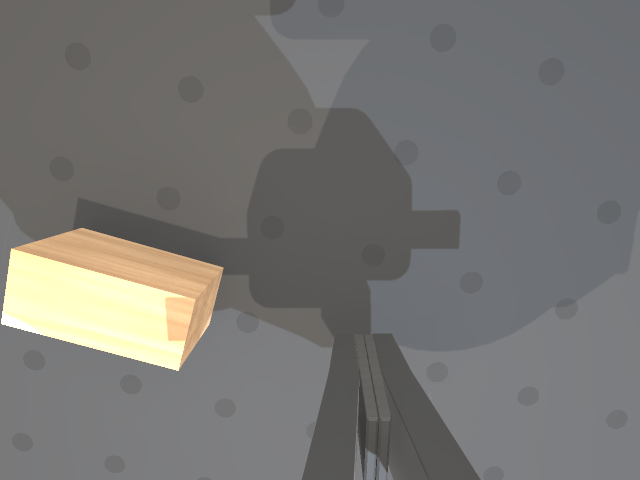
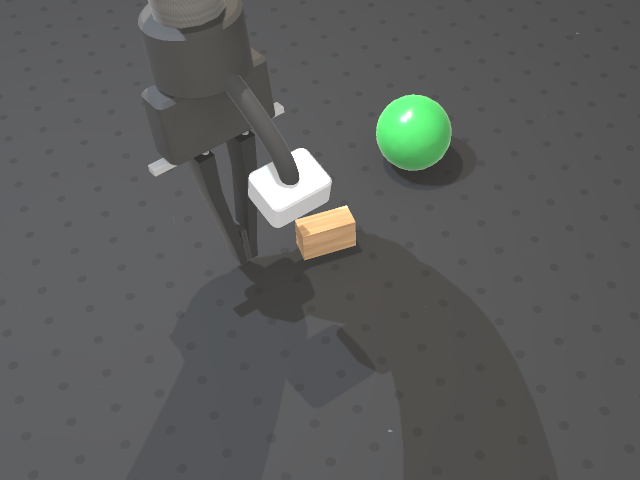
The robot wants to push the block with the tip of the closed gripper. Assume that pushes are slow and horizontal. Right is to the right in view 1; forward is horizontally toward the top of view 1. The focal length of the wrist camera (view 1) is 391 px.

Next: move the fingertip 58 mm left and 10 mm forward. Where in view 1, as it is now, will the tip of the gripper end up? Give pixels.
(160, 331)

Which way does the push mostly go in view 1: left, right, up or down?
left

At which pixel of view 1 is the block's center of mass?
(125, 292)

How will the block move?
It slides, and turns clockwise by about 5° (seen from above).
